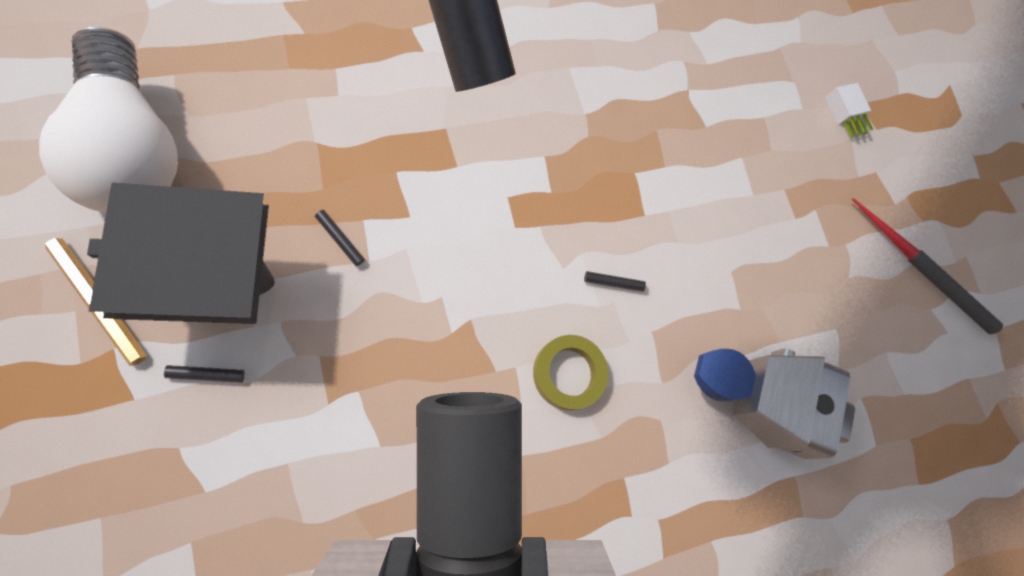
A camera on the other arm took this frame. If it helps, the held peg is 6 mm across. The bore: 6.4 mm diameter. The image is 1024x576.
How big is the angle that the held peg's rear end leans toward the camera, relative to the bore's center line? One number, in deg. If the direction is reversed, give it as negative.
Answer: 23

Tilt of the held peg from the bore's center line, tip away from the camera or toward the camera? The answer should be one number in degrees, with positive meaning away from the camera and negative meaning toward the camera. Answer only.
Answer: 23

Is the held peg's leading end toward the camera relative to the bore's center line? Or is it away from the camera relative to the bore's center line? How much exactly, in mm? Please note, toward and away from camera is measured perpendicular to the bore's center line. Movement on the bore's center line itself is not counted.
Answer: 1.0 mm away

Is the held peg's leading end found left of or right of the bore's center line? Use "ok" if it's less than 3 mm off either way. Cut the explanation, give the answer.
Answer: ok

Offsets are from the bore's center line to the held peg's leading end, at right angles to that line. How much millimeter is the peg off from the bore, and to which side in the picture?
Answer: 1.5 mm to the right

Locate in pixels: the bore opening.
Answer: [469, 400]

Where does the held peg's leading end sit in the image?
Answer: [485, 82]

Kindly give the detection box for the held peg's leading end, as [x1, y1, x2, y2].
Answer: [455, 73, 516, 91]

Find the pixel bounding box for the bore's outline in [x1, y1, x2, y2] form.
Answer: [434, 394, 503, 406]

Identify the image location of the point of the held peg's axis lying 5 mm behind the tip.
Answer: [470, 27]

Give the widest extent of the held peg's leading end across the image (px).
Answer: 63

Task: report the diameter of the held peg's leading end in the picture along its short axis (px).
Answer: 6

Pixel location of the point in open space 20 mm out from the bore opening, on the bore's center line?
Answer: [469, 185]

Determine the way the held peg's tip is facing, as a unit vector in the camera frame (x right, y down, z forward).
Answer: [0.26, 0.88, 0.39]

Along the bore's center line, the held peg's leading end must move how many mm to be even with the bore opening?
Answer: 30.0 mm

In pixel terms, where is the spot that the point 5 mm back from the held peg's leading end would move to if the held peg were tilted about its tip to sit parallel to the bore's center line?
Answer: [485, 29]

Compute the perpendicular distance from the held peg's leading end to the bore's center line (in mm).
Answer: 1.8
